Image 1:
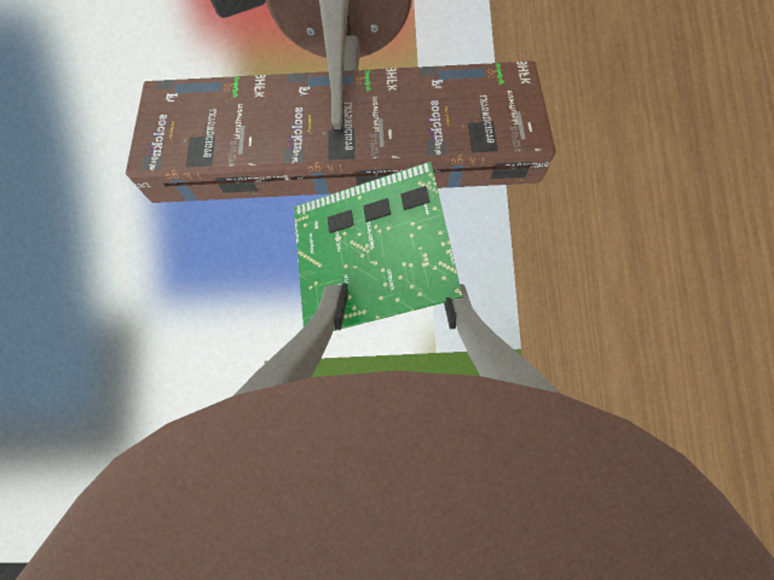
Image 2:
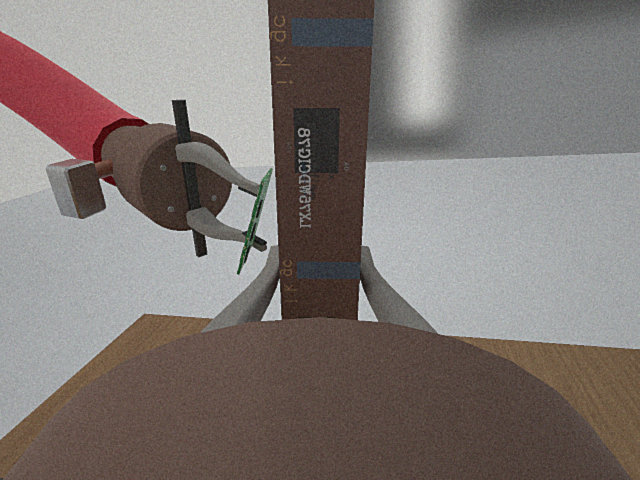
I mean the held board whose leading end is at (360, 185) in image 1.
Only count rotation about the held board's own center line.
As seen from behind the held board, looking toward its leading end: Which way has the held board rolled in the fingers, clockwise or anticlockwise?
Anticlockwise

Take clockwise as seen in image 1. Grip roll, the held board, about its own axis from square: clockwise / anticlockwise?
Anticlockwise

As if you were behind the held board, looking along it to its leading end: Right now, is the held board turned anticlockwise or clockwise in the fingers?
Anticlockwise

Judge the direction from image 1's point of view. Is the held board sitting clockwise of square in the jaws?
No
